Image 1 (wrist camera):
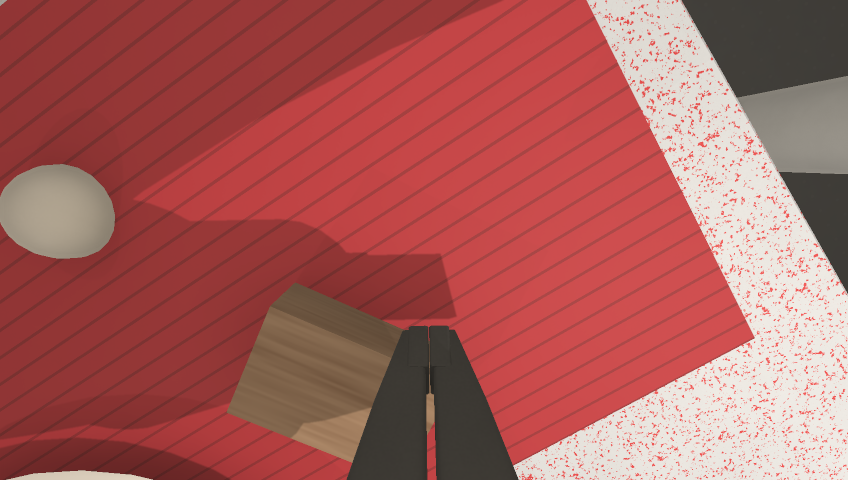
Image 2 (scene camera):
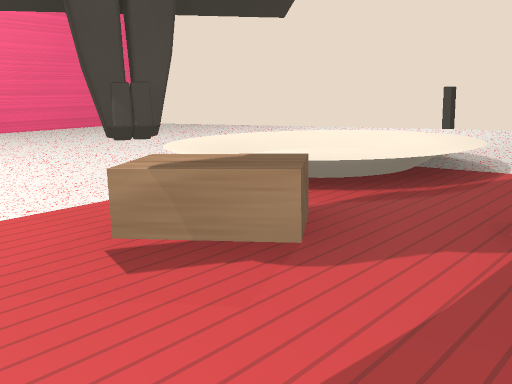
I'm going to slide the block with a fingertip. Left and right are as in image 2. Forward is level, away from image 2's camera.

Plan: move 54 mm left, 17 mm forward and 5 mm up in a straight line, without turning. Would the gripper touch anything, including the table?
No
